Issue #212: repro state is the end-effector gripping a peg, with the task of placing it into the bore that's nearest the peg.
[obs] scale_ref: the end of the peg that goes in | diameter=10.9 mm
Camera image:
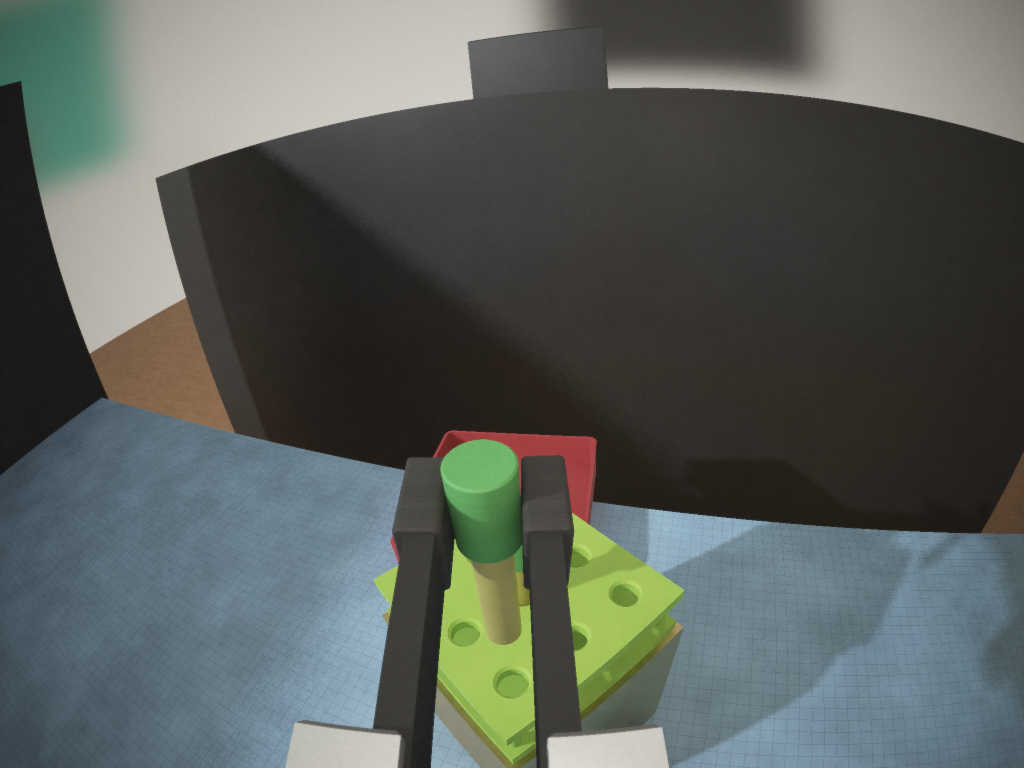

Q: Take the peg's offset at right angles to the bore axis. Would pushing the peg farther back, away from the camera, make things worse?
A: No
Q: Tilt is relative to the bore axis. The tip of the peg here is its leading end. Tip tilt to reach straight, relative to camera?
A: 4° toward the camera.
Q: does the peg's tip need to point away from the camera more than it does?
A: no
